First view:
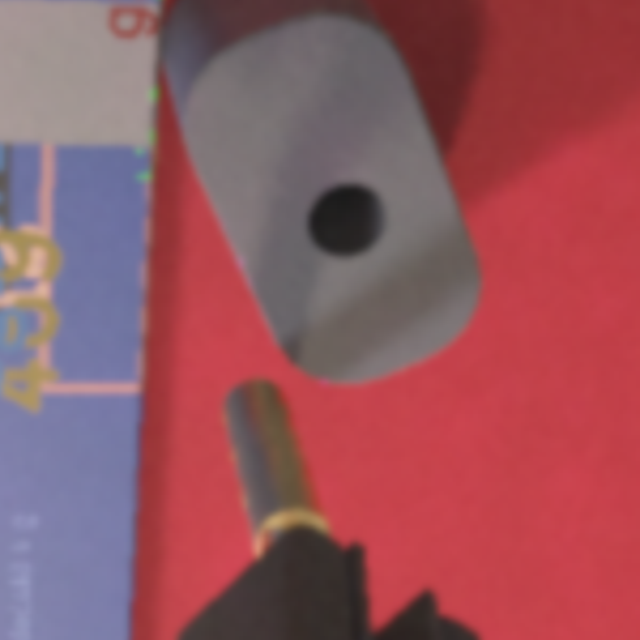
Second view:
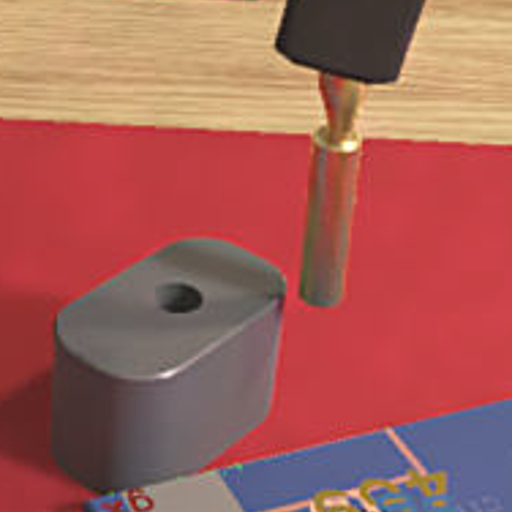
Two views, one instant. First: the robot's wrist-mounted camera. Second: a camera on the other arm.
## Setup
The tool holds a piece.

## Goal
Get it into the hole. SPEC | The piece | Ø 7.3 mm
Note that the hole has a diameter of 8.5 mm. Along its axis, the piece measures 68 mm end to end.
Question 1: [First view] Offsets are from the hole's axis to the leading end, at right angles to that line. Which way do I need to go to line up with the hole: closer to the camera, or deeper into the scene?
Closer to the camera.
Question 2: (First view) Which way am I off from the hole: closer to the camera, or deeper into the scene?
Deeper into the scene.
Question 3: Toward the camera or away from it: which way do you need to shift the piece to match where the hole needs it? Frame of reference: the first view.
Toward
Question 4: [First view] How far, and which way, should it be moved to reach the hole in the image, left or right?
15.9 mm right
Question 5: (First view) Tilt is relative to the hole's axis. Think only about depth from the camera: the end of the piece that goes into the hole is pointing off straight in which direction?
Away from the camera
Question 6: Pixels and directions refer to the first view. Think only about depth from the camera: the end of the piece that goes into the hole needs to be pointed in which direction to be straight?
Toward the camera
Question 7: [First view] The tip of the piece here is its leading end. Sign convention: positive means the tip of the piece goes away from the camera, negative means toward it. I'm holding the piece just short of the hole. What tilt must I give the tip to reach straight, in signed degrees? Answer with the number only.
-3
